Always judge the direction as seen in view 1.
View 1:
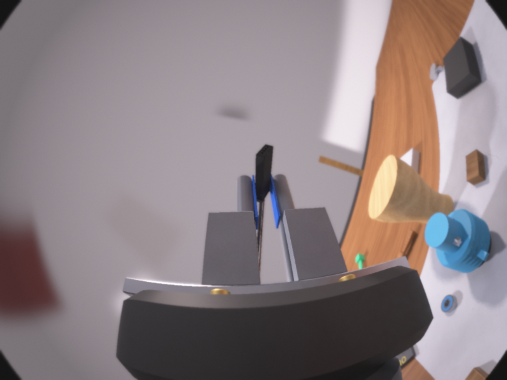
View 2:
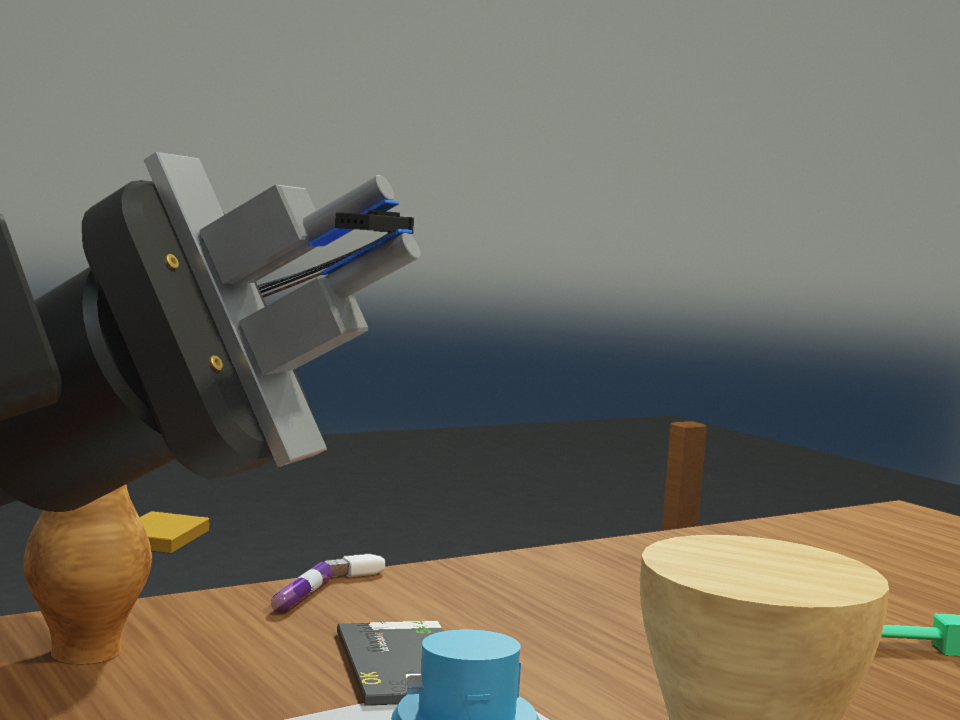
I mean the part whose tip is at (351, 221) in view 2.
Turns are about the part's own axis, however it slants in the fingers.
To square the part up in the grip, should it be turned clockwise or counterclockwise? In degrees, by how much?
counterclockwise, 30°
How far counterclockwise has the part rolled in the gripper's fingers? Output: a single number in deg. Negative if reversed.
-30
